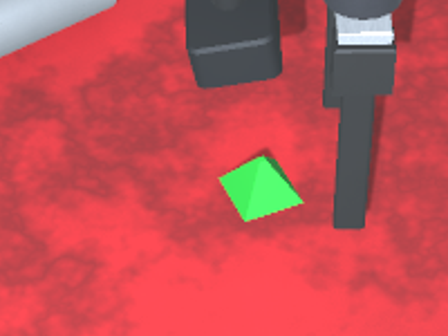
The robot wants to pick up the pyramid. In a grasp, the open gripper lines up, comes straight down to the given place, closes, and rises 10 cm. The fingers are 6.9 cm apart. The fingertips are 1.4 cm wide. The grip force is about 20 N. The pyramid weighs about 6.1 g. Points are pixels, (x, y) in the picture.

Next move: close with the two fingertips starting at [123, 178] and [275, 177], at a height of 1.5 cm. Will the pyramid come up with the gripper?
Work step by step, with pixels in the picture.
Way in: clear.
The fingers overlap it by 0.6 cm from their tips.
They meet a corner or a slope.
That's too steep for friction to hold.
Answer: No
